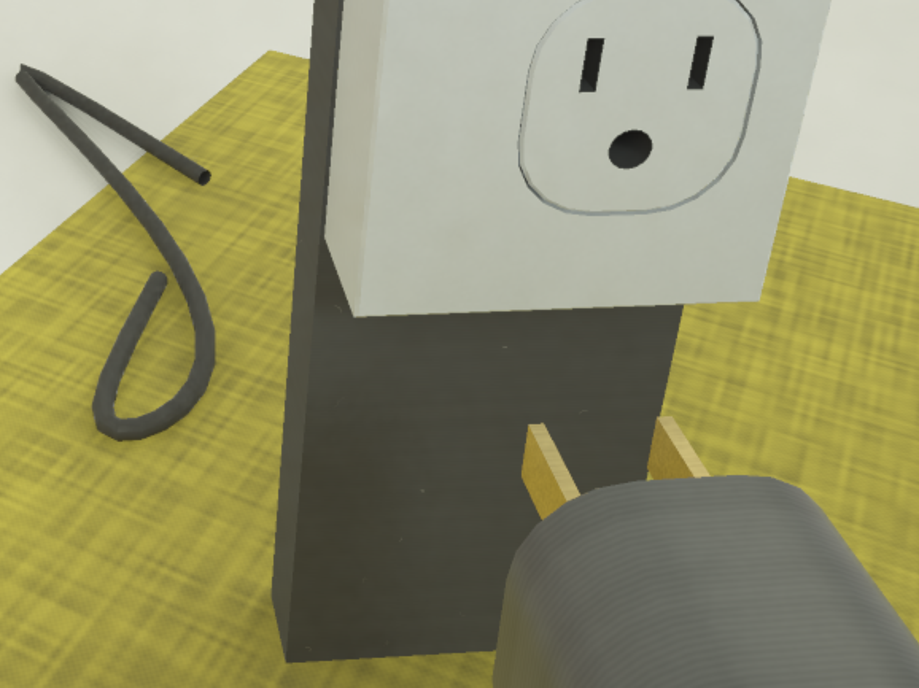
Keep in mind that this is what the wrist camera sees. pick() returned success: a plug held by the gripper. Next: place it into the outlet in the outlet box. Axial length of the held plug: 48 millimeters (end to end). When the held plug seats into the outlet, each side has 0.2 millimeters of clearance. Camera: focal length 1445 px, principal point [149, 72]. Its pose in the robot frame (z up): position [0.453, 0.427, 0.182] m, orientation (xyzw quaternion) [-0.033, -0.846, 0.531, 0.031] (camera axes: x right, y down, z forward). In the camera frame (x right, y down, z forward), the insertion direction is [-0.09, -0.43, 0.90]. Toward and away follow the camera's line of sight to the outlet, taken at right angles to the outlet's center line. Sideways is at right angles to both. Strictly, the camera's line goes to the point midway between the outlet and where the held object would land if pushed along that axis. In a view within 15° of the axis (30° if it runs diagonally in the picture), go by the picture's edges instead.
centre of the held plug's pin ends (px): [587, 484]
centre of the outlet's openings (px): [638, 104]
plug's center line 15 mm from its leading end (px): [648, 599]
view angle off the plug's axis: 46 degrees
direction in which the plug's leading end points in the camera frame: [-0.09, -0.43, 0.90]
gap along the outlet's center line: 35.2 mm
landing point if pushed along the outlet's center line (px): [482, 283]
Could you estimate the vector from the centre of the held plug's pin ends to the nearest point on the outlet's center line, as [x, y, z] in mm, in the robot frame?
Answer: [-15.5, 0.0, 23.8]
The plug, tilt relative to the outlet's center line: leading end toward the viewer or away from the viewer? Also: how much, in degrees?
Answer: 0 degrees
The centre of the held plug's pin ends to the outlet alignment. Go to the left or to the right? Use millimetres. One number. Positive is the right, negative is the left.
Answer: 26.5
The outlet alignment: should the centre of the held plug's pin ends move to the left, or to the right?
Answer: right
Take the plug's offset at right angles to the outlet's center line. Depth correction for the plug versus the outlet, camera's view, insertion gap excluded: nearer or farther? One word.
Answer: nearer
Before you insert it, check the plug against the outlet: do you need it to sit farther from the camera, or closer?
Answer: Closer
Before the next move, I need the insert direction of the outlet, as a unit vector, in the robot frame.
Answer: [0.00, -1.00, 0.00]
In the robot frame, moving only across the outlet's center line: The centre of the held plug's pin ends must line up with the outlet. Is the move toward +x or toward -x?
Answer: -x
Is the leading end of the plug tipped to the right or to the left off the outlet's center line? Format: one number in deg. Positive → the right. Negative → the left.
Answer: 0
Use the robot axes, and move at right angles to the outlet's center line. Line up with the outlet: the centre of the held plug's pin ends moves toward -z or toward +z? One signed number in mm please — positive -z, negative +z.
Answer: -23.8
